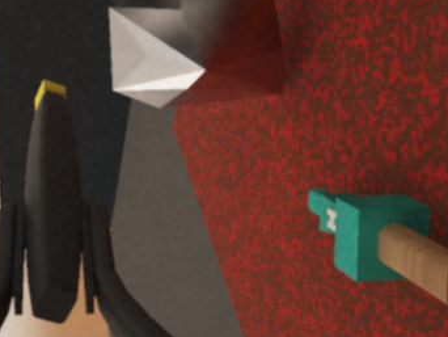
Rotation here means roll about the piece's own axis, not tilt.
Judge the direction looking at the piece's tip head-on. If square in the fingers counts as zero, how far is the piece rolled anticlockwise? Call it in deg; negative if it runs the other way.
22
